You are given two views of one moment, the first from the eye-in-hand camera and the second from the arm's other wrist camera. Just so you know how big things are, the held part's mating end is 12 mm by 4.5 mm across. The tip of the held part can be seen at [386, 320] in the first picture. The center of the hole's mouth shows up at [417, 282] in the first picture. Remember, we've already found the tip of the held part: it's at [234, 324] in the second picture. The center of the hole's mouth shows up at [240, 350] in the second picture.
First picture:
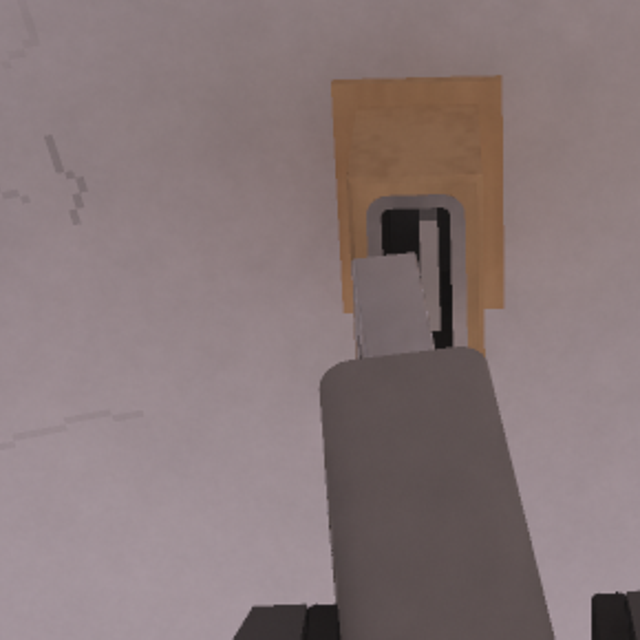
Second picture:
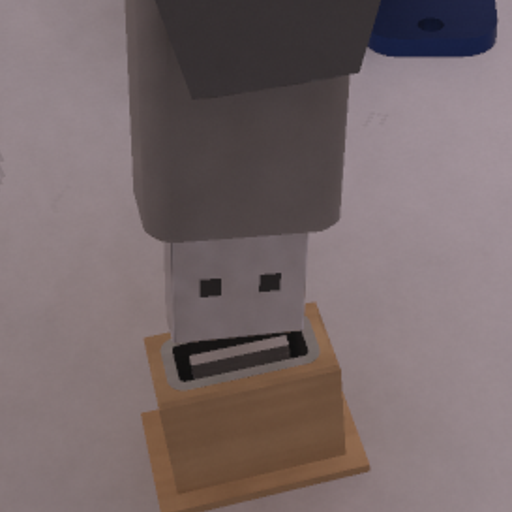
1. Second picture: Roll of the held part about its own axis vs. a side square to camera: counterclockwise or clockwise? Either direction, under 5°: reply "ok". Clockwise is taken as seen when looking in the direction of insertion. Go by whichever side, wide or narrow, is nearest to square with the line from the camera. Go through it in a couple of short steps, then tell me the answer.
Across its tip, its midline runs from [169, 331] to [298, 318]
Square to the camera, that would run from [168, 323] to [300, 325]
So it's rolled about 11° counterclockwise
Answer: Counterclockwise
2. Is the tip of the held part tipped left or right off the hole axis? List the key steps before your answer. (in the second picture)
Tip at [234, 324]
20 mm back along its center line: [237, 122]
If it were straight, that would be at [208, 143]
The difference has a component of 31.3 px right
At about 12.47 px/mm, that's 31.3 / 12.47 = 2.5 mm
Its rear end leans asin(2.5 / 20) = 7° that way, so its tip points left
Answer: Left
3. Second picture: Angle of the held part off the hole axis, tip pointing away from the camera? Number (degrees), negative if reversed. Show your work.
If it were straight, the held part would be seen about 46° from end-on
It's seen about 55° from end-on
Its rear end leans 55 - 46 = 9° away from the camera, so its tip points towards the camera
Answer: -9
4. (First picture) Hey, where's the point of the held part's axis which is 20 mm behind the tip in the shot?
[422, 548]
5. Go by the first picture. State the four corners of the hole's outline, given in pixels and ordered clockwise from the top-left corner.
[380, 209], [449, 207], [453, 353], [386, 355]
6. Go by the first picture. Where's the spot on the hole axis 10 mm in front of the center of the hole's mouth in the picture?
[415, 361]
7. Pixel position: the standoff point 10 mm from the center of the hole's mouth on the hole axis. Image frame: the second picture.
[229, 272]
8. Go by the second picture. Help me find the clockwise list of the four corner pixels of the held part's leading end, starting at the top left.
[165, 317], [293, 305], [304, 331], [172, 345]
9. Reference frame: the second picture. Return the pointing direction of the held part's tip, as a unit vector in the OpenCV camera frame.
[-0.09, 0.81, 0.58]
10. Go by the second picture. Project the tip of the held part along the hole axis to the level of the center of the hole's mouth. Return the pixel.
[240, 366]
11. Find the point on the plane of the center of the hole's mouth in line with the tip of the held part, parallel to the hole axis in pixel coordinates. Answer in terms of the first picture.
[389, 279]
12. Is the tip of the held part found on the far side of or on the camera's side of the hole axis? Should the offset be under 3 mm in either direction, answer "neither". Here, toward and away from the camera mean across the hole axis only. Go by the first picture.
neither
